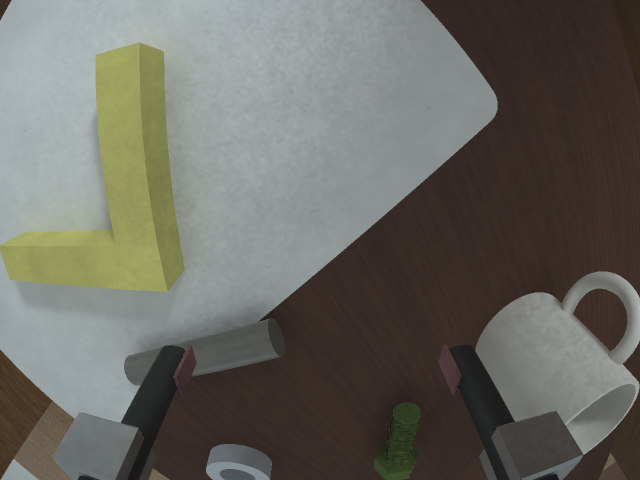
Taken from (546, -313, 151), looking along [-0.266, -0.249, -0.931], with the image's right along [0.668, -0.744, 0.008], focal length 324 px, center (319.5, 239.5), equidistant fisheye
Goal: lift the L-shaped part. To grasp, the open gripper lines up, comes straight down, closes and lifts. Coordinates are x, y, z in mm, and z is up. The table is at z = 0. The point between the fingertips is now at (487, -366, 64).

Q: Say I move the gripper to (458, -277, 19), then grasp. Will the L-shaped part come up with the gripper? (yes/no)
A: yes

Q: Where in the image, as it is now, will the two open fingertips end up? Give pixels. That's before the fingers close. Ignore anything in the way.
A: (71, 223) and (228, 220)

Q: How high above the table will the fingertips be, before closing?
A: 19 mm
